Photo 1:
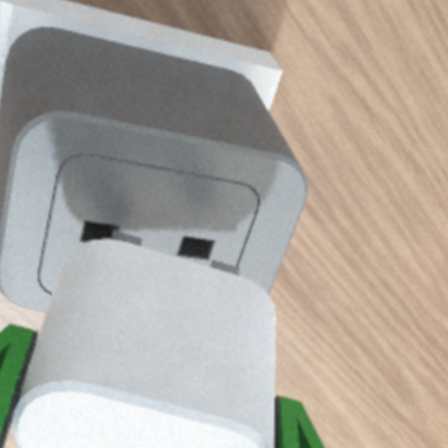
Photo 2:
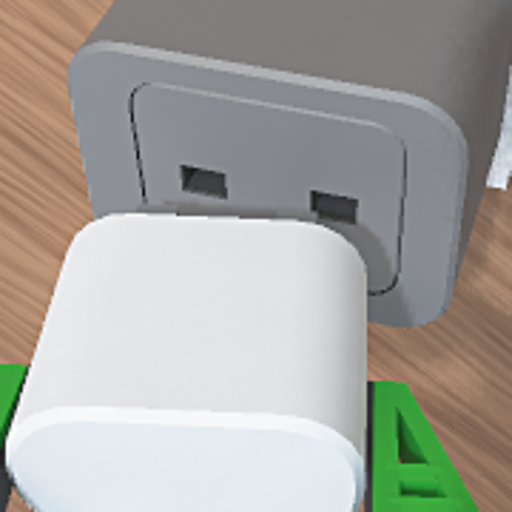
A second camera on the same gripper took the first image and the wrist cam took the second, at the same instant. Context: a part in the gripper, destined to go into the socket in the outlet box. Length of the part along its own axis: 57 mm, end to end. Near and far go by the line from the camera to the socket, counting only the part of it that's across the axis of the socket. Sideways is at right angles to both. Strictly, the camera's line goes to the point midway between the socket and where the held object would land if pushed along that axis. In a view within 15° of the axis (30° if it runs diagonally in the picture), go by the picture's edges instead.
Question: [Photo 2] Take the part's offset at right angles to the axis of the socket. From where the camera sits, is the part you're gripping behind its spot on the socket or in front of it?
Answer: Behind
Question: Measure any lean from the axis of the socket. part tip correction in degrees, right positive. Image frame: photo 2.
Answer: 11
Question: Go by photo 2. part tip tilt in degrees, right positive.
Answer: -11
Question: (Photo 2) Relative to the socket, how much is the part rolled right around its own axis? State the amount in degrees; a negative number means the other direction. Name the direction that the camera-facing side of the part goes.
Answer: 1
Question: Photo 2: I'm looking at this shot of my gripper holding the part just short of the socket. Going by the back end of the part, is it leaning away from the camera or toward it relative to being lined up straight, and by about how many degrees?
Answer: Toward the camera, 11°
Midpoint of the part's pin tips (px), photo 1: [175, 254]
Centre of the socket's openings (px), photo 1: [149, 241]
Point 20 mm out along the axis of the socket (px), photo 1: [163, 294]
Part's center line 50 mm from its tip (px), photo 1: [148, 422]
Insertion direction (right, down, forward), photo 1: [-0.24, -0.66, 0.71]
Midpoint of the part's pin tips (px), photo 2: [228, 216]
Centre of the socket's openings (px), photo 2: [268, 195]
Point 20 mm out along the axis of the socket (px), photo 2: [227, 278]
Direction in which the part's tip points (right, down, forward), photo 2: [0.02, -0.70, 0.72]
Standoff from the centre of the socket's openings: 5.7 mm
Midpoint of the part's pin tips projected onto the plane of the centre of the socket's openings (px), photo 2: [239, 193]
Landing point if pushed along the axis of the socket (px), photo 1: [171, 240]
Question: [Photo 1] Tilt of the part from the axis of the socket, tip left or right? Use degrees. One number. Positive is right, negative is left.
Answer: 15
